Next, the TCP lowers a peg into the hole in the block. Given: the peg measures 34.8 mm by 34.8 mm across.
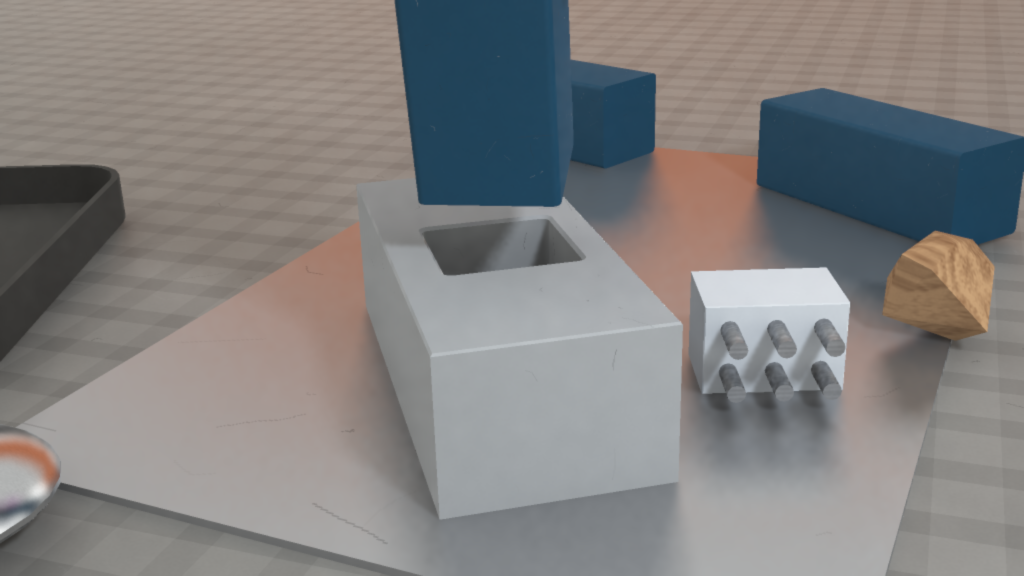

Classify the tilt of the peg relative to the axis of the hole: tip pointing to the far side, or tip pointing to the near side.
Far side

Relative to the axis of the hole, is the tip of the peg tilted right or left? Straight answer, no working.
Right

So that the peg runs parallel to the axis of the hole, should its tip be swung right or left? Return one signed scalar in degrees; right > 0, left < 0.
-2

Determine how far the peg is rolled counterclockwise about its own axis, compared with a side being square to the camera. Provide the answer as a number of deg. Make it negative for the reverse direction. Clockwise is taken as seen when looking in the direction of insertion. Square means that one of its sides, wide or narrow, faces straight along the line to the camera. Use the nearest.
-10

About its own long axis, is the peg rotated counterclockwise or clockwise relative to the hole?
Clockwise

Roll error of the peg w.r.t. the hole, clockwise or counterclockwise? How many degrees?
Clockwise, 22°

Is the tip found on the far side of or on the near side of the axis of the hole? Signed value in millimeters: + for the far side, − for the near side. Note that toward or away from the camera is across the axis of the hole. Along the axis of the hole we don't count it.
-1.6

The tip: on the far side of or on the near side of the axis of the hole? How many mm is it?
Near side, 1.6 mm
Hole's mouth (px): (499, 243)
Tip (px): (498, 170)
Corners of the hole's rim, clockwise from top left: (420, 228), (547, 215), (584, 259), (445, 275)
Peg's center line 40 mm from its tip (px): (487, 18)
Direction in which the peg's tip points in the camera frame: [0.06, 0.83, 0.56]
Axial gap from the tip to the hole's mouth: 19.9 mm
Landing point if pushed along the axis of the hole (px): (501, 245)
